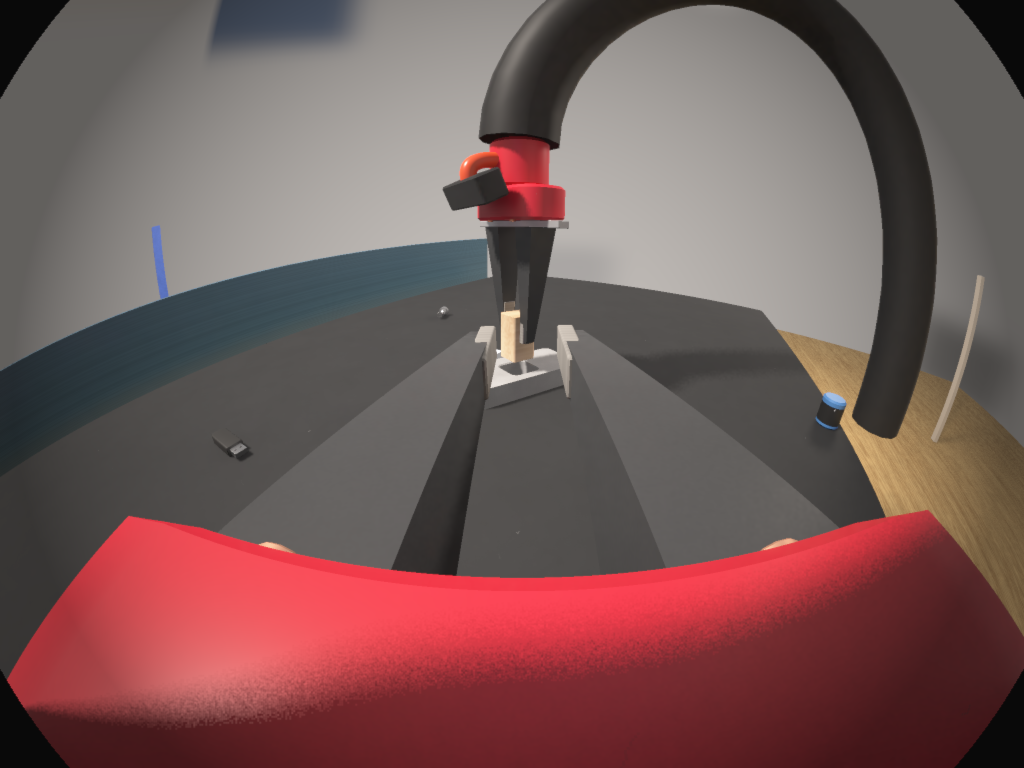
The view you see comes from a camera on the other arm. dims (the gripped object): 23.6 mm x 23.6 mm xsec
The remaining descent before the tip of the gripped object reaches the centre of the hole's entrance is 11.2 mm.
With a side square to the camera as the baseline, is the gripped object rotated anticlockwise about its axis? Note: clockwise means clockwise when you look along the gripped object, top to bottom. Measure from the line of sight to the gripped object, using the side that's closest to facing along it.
Yes

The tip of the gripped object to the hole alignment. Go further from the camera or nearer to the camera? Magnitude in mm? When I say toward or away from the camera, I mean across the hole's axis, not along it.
Unclear from this view: somewhere between 5.0 mm nearer and 6.0 mm further. A closer look or another angle would help.

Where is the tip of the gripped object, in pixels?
(517,356)

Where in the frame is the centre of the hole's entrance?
(518,367)

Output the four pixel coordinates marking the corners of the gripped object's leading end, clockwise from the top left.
(499,355), (520,350), (534,357), (514,363)

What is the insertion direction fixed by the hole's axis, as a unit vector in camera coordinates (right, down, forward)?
[-0.01, 0.91, 0.42]

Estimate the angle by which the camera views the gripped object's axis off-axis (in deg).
70°

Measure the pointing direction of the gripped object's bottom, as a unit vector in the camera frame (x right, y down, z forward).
[-0.01, 0.91, 0.42]

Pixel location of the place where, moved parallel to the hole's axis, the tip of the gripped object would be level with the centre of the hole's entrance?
(517,367)

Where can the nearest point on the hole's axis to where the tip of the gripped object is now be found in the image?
(518,356)

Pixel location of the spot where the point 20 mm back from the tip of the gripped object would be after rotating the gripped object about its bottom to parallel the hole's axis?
(517,336)
